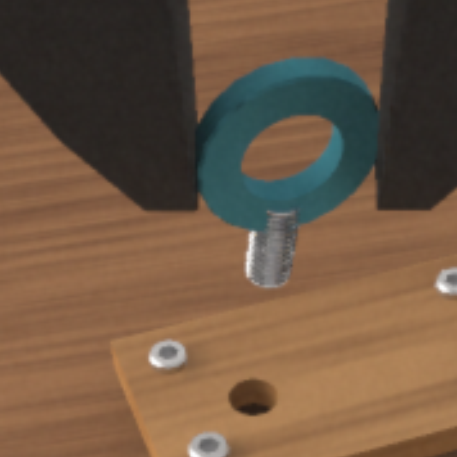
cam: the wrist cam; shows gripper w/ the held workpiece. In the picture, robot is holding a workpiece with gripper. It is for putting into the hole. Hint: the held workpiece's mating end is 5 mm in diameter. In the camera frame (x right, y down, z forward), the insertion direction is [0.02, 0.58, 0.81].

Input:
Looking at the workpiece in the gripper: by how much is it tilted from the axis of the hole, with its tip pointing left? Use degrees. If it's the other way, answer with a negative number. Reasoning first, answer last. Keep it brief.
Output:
Tip at [268, 273]
20 mm back along its center line: [291, 122]
If it were straight, that would be at [266, 116]
The difference has a component of 24.8 px right
At about 10.31 px/mm, that's 24.8 / 10.31 = 2.4 mm
Its top leans asin(2.4 / 20) = 7° that way, so its tip points left
=> 7
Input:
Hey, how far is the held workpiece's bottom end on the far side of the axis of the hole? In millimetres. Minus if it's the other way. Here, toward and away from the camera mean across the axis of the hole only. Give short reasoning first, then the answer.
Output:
Tip at [268, 273], hole at [253, 397]
Gap along the axis ≈ 16.3 mm
Pushed straight in, it lands at [269, 381]
Its miss has a component of 15.7 px away from the camera
Scale that way ≈ 6.3 px/mm
Offset = 15.7 / 6.3 = 2.5 mm
=> 2.5
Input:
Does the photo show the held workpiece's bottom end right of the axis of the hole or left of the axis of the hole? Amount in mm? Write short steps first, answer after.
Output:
Tip at [268, 273], hole at [253, 397]
Gap along the axis ≈ 16.3 mm
Pushed straight in, it lands at [269, 381]
Its miss has a component of 15.9 px right
Scale that way ≈ 8.69 px/mm
Offset = 15.9 / 8.69 = 1.8 mm
=> 1.8 mm right
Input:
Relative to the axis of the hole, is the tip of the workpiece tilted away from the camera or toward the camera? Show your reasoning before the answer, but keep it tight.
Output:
If it were straight, the workpiece would be seen about 48° from end-on
It's seen about 46° from end-on
Its top leans 48 - 46 = 2° toward the camera, so its tip points away from the camera
=> Away
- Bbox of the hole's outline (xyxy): [228, 379, 278, 415]
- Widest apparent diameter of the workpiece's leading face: 45 px
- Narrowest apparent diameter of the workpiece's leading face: 32 px
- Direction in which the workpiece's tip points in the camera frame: [-0.10, 0.54, 0.83]
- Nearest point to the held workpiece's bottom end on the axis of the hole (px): [251, 289]
